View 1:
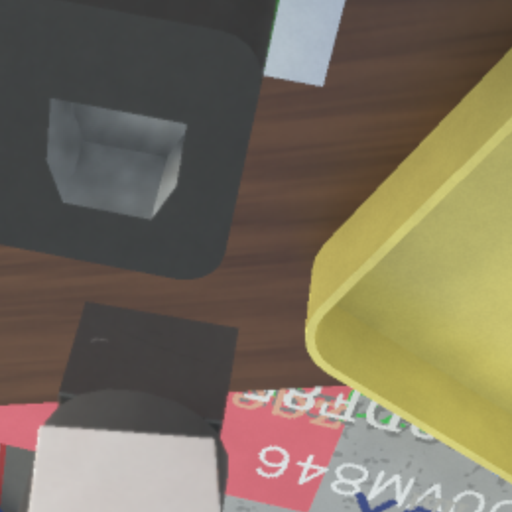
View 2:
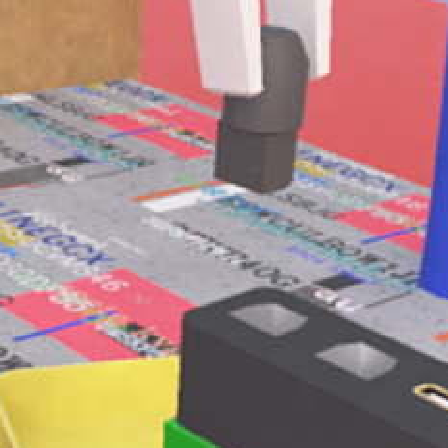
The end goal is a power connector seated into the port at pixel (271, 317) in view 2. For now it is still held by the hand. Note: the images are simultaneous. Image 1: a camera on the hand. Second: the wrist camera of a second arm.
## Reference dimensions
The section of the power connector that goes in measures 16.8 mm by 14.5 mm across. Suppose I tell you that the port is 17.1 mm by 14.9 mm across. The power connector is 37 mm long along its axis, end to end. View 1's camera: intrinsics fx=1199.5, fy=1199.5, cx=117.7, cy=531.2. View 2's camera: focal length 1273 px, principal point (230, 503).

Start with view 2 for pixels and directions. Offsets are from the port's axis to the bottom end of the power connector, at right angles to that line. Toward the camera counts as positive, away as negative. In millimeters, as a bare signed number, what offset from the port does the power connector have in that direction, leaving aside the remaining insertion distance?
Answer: -9.0

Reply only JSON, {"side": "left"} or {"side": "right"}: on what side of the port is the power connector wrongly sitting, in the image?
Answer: {"side": "left"}
